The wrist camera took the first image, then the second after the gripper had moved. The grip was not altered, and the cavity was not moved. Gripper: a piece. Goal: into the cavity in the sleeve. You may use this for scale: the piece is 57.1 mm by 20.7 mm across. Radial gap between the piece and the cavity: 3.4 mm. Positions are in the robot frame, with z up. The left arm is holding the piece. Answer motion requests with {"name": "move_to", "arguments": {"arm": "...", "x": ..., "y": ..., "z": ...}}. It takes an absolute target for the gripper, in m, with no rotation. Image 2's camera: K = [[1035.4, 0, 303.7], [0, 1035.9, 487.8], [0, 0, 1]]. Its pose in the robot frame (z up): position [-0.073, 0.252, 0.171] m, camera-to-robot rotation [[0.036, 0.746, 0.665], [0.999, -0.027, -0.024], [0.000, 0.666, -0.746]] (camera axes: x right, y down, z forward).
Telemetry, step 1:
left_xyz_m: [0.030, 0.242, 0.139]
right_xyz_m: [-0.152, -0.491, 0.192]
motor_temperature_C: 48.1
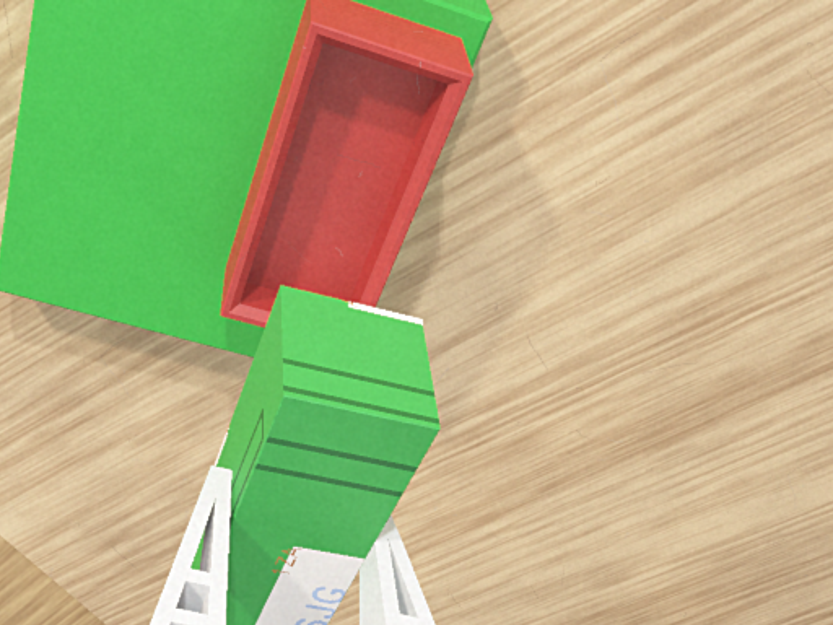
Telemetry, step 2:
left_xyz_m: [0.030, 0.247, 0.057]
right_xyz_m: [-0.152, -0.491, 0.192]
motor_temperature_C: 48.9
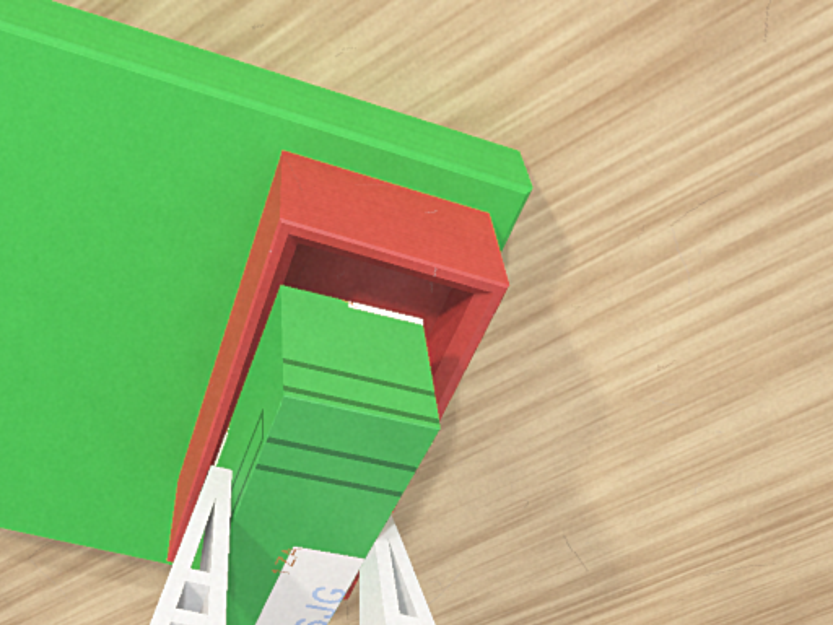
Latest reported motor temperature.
48.9 C
